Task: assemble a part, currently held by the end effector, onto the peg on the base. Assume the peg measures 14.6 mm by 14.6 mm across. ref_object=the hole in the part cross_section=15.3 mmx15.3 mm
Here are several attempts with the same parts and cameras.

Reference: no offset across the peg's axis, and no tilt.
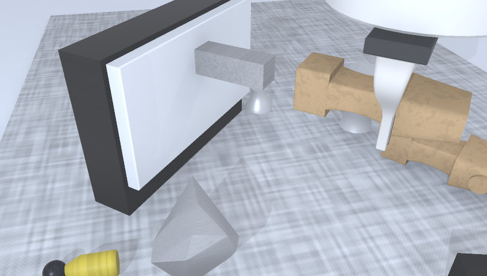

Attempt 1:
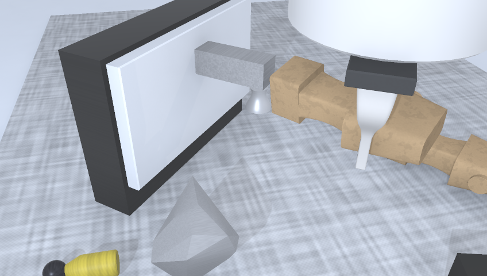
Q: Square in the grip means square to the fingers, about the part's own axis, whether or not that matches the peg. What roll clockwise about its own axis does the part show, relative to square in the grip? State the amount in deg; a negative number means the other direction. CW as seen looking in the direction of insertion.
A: -7
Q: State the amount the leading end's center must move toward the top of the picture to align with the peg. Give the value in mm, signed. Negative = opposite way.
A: 4
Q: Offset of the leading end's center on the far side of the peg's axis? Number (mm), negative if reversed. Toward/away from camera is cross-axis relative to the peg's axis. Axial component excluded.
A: -2

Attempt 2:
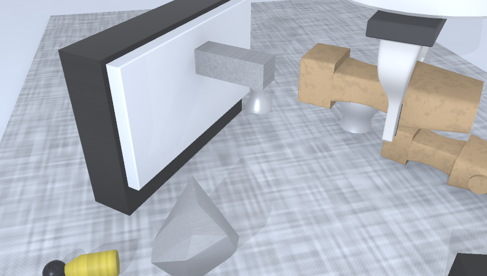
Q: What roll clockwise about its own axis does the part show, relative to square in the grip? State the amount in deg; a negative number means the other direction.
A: 0
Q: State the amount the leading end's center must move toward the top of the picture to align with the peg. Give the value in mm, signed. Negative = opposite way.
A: -5
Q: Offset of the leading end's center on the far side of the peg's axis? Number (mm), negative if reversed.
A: -4

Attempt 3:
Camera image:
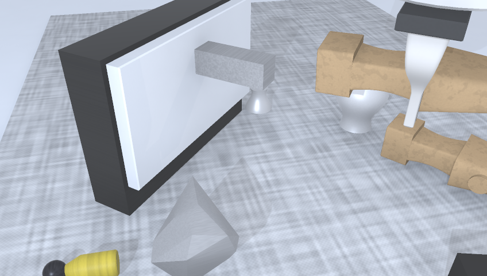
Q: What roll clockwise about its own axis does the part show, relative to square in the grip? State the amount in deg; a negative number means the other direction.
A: 0
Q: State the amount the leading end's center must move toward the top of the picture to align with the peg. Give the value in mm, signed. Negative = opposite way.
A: -11
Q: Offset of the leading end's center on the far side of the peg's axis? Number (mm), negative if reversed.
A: -1

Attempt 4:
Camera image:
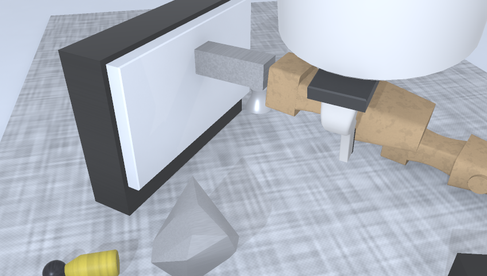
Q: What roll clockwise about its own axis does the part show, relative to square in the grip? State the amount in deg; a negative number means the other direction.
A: 12
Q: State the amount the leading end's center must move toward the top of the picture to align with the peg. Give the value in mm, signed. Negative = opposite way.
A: 2
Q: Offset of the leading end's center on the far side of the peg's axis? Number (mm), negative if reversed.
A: 0

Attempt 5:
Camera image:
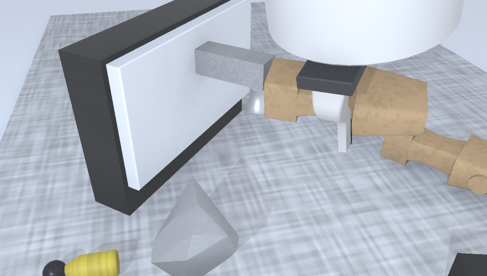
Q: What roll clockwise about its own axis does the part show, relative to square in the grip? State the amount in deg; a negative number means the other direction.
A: 0
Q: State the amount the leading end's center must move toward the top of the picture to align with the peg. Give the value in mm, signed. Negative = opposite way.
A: 8
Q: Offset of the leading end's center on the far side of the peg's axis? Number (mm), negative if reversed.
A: -2

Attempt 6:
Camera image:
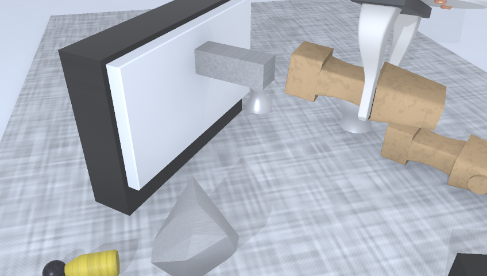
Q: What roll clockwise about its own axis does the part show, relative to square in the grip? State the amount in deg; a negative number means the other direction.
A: -16
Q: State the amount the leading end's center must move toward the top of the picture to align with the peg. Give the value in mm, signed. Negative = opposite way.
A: -6
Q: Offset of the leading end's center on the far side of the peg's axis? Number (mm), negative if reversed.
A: 13

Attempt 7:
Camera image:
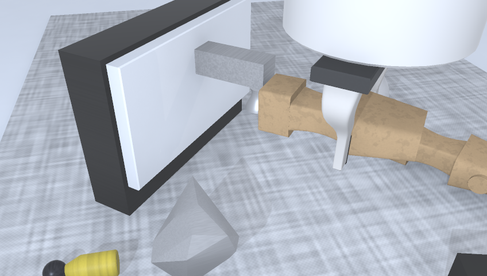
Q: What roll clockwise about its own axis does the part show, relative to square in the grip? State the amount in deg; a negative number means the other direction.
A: 0
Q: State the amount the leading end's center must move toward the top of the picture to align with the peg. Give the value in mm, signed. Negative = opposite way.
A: 15
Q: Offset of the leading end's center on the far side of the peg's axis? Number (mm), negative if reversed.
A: -3
